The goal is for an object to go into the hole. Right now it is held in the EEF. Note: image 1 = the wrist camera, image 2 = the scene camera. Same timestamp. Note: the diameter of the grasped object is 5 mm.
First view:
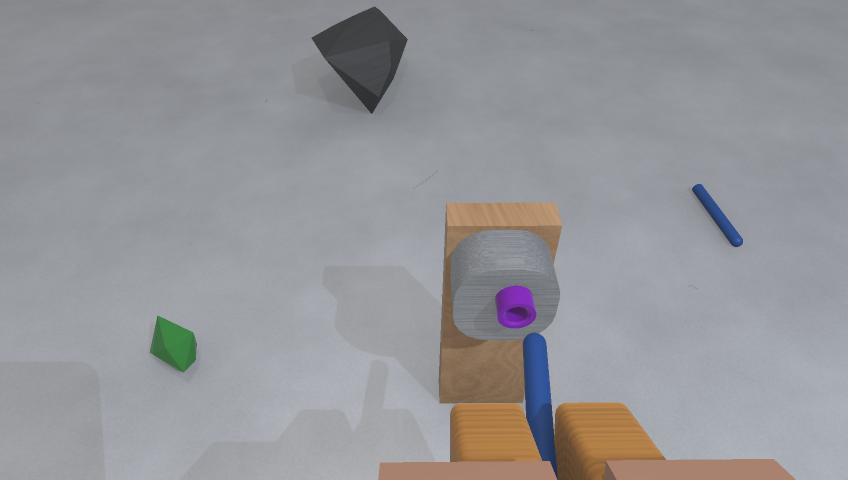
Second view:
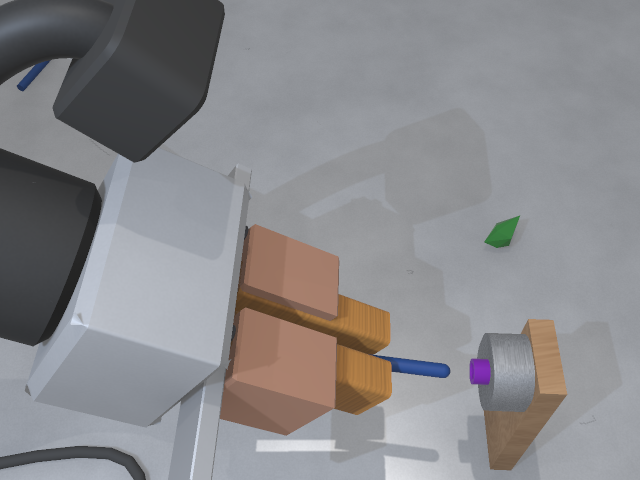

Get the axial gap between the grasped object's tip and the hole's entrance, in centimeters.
0.8 cm

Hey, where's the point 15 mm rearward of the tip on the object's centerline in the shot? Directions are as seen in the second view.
(406, 366)

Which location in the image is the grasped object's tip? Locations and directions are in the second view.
(450, 371)

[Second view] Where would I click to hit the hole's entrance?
(471, 371)

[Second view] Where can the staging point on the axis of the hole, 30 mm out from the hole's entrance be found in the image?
(384, 368)

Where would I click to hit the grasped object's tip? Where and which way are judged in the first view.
(533, 335)

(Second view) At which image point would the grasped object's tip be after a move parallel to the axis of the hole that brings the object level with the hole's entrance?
(474, 372)

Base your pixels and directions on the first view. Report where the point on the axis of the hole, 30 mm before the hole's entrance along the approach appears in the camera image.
(537, 439)

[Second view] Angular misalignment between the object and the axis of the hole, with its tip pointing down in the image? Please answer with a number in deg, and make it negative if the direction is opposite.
5

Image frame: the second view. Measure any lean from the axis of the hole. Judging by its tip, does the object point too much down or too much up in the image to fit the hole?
down

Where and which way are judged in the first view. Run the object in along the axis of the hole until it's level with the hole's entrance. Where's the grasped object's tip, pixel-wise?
(528, 305)

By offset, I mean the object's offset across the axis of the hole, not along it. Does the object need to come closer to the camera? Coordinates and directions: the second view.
No.

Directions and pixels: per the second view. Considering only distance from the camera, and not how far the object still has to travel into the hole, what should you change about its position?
Move it farther from the camera

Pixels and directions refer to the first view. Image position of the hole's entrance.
(516, 316)

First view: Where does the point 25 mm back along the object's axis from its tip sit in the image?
(541, 445)

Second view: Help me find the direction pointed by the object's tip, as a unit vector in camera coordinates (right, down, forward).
[0.99, 0.11, -0.08]
